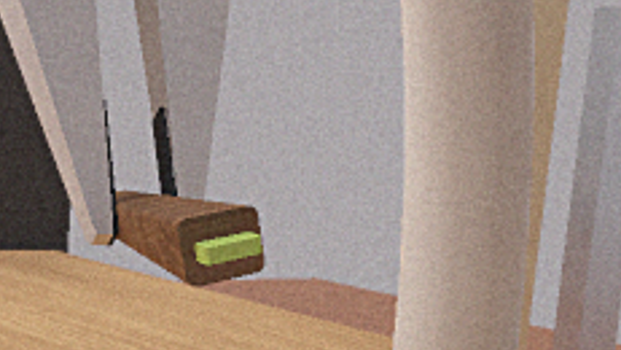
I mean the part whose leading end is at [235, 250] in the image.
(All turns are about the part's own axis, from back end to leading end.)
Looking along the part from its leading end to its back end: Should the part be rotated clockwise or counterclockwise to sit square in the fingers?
clockwise
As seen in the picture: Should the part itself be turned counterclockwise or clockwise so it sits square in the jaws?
clockwise
